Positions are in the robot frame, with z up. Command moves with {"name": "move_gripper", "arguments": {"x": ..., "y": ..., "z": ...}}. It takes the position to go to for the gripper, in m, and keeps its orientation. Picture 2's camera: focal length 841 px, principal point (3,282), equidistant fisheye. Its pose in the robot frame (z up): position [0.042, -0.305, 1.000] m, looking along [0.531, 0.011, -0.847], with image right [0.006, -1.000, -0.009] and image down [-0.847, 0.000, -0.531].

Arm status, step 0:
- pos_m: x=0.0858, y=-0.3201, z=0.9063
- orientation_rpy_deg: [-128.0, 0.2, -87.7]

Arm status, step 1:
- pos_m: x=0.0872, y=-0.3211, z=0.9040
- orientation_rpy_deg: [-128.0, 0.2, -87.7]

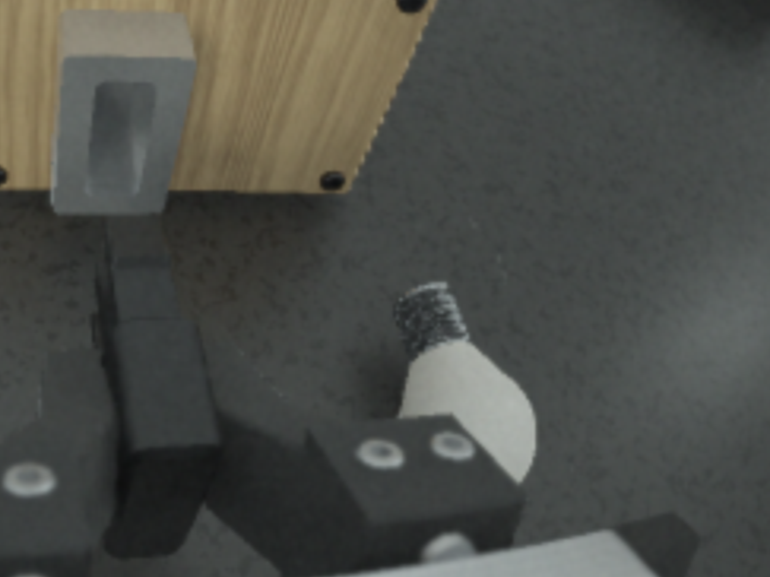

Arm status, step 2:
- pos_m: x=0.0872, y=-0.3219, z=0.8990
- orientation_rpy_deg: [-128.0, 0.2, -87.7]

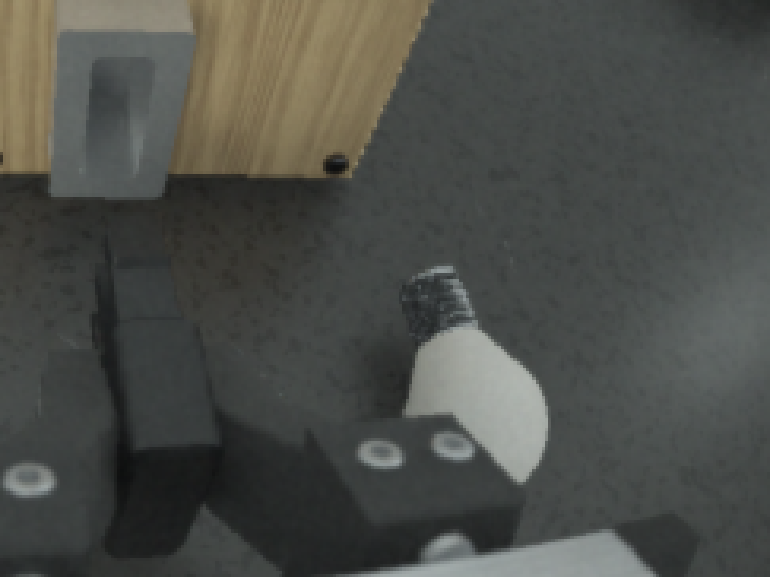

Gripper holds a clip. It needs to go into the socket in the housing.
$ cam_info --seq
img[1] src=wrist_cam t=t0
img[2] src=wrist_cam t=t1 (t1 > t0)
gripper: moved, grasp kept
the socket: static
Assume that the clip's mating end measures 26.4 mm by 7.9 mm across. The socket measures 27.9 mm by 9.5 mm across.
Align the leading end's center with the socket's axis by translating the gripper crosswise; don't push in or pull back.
{"name": "move_gripper", "arguments": {"x": 0.0872, "y": -0.3222, "z": 0.9045}}
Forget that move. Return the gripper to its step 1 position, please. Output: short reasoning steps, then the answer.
Now at x=0.0872, y=-0.3219, z=0.8990
Move by x=0.0000, y=0.0008, z=0.0050
x: 0.0872 + 0.0000 = 0.0872
y: -0.3219 + 0.0008 = -0.3211
z: 0.8990 + 0.0050 = 0.9040
Answer: {"name": "move_gripper", "arguments": {"x": 0.0872, "y": -0.3211, "z": 0.9040}}
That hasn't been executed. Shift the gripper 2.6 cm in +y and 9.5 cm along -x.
{"name": "move_gripper", "arguments": {"x": -0.0078, "y": -0.2959, "z": 0.8990}}
